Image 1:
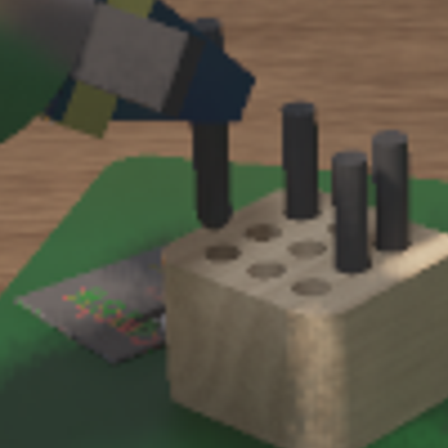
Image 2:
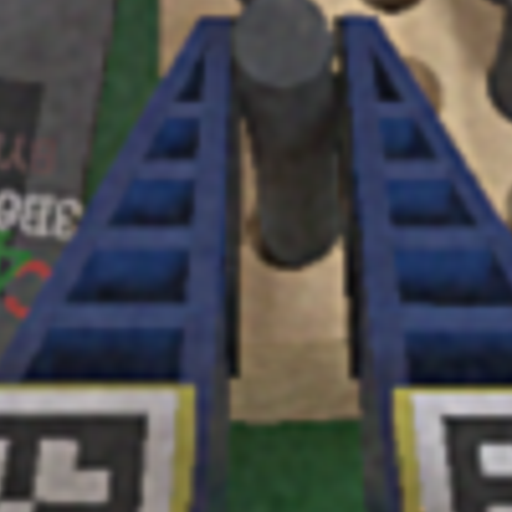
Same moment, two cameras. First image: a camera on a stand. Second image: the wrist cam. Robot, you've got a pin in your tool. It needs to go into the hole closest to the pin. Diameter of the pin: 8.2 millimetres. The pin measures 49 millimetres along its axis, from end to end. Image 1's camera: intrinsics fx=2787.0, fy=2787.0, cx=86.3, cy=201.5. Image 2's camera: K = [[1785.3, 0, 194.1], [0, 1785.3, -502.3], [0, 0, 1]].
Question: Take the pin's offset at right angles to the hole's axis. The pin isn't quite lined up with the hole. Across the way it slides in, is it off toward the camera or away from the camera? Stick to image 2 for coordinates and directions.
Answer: toward
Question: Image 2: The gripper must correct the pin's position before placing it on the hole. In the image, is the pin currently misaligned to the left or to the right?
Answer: To the right
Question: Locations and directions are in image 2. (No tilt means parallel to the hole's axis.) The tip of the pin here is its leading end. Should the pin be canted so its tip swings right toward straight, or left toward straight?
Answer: Left
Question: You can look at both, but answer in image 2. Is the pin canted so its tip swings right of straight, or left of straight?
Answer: Right
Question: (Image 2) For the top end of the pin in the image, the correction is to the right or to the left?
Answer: right
